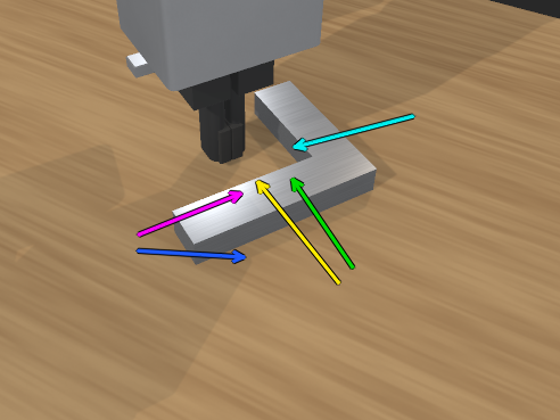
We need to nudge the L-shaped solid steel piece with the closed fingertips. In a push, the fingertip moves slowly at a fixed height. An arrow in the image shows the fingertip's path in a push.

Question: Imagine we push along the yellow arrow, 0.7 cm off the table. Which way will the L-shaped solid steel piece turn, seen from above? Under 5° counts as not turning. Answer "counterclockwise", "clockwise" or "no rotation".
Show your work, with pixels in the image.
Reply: The push goes from (338, 282) to (258, 182).
In the image, it goes mostly up.
The center of mass is at (286, 170).
The push's line passes left of the center of mass.
Pushing up, left of the center of mass, turns it clockwise.
Answer: clockwise
